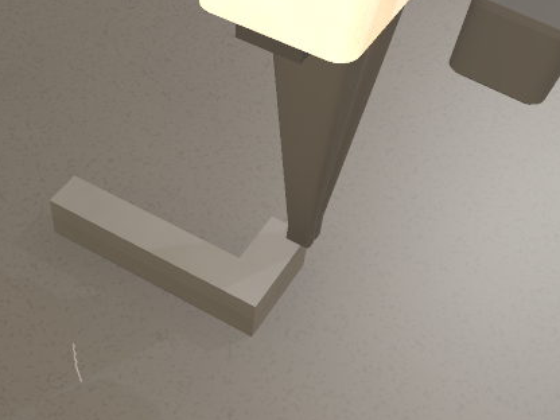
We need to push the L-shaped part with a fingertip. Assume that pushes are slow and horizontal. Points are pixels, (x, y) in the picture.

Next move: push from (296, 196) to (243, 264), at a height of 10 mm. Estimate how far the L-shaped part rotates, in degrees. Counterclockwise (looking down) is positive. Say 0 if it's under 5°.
-20
